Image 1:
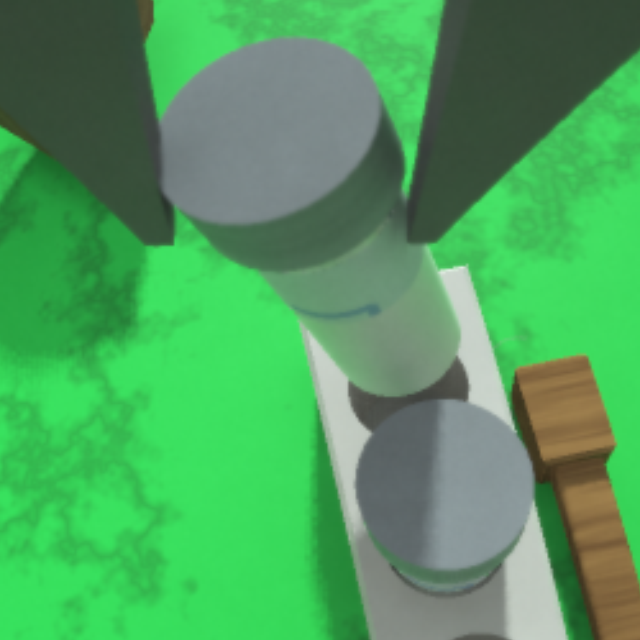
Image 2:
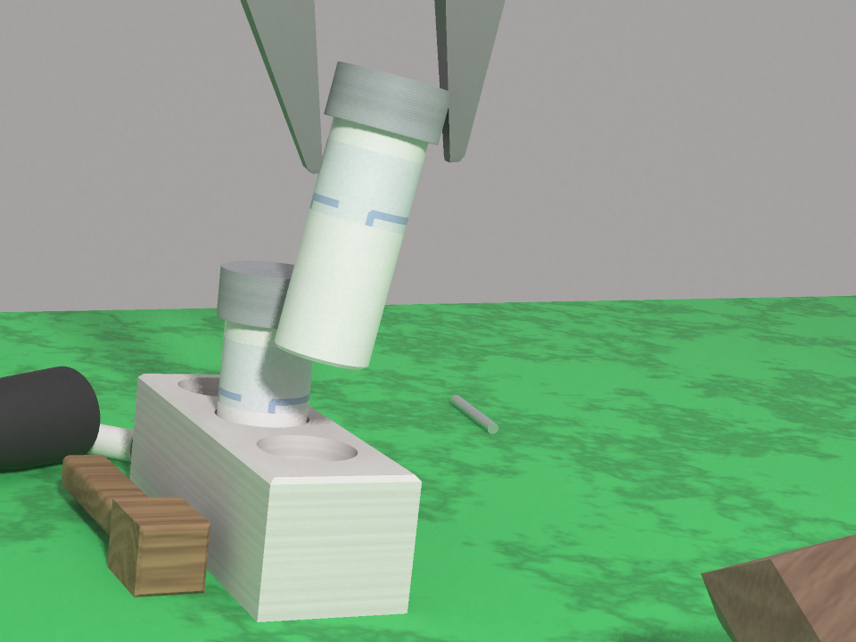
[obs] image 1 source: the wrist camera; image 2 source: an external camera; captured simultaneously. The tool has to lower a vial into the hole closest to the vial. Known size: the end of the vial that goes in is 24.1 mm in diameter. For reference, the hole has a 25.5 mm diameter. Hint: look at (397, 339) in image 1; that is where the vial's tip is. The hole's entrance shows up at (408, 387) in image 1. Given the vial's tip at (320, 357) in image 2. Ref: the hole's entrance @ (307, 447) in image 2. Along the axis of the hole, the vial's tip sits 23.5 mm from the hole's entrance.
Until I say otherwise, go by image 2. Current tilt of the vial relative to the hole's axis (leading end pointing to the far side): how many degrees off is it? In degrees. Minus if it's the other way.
-3

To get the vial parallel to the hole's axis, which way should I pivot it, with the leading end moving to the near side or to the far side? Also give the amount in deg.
Far side, 3°

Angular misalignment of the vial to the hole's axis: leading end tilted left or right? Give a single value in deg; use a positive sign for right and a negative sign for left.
-9

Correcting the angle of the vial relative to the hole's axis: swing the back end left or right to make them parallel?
Left

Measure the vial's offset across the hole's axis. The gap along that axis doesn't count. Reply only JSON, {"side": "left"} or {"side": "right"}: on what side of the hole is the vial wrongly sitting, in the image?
{"side": "right"}

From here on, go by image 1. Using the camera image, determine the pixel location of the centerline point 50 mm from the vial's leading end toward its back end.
(315, 206)

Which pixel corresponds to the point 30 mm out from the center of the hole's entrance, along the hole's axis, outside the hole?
(400, 327)

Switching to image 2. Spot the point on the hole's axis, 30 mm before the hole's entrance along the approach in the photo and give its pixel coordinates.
(318, 330)

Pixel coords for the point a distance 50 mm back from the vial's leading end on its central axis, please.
(372, 161)

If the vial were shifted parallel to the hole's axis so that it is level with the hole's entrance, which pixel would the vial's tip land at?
(311, 448)

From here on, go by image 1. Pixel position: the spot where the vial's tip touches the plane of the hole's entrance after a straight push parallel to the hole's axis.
(403, 384)

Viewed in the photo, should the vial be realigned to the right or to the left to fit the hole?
Right
